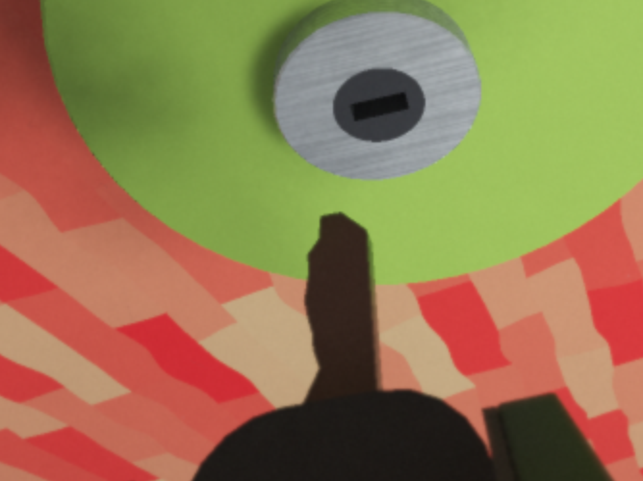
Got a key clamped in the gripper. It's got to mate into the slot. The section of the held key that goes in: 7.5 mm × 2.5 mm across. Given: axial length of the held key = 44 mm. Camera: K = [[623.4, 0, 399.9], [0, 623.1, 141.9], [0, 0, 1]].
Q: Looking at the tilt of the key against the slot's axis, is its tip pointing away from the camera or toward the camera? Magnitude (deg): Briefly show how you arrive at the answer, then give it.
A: If it were straight, the key would be seen about 48° from end-on
It's seen about 51° from end-on
Its back end leans 51 - 48 = 3° away from the camera, so its tip points toward the camera
=> 3° toward
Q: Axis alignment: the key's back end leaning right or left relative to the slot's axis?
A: left
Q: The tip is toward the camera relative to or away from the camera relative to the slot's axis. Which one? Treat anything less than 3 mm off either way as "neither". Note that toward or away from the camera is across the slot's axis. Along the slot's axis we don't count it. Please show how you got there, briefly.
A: Tip at [333, 220], slot at [379, 106]
Gap along the axis ≈ 26.5 mm
Pushed straight in, it lands at [326, 77]
Its miss has a component of 34.3 px toward the camera
Scale that way ≈ 5.73 px/mm
Offset = 34.3 / 5.73 = 6.0 mm
=> toward
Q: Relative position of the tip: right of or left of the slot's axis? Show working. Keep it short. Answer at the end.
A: Tip at [333, 220], slot at [379, 106]
Gap along the axis ≈ 26.5 mm
Pushed straight in, it lands at [326, 77]
Its miss has a component of 49.4 px left
Scale that way ≈ 7.1 px/mm
Offset = 49.4 / 7.1 = 7.0 mm
=> left
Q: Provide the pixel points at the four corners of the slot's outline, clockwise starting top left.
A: [348, 104], [405, 91], [409, 108], [354, 121]
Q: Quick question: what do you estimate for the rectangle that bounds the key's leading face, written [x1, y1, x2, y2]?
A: [320, 211, 346, 229]
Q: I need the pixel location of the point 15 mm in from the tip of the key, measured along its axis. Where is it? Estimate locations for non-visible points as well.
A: [336, 352]
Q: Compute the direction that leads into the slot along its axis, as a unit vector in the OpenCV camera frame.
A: [-0.12, -0.65, 0.75]
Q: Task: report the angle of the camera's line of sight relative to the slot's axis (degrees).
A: 38
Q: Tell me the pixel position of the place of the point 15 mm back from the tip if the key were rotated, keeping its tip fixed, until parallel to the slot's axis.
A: [340, 348]
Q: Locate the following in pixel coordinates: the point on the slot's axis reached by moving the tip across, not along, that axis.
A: [401, 249]
